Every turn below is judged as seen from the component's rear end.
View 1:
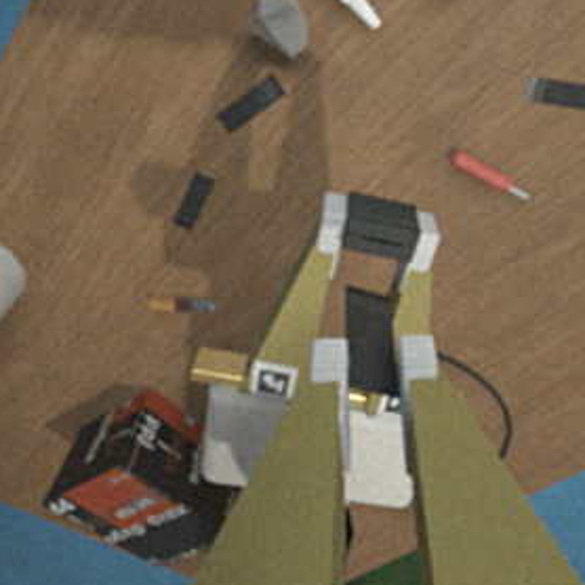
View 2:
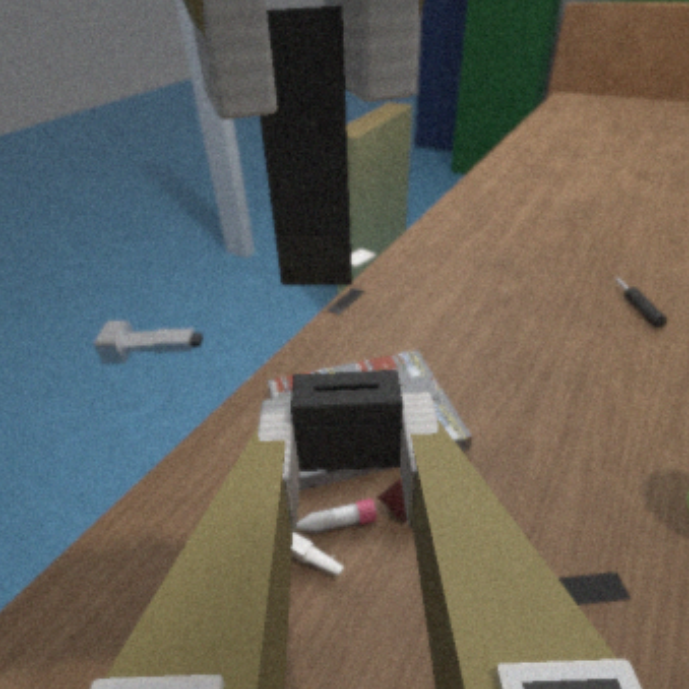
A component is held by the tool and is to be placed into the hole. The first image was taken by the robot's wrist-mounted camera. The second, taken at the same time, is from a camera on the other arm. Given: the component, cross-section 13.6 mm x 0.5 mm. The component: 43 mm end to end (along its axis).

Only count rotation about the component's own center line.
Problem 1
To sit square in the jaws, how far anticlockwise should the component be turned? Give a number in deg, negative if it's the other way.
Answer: 22

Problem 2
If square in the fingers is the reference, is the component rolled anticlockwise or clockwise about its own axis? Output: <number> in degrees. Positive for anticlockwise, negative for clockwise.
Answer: -22
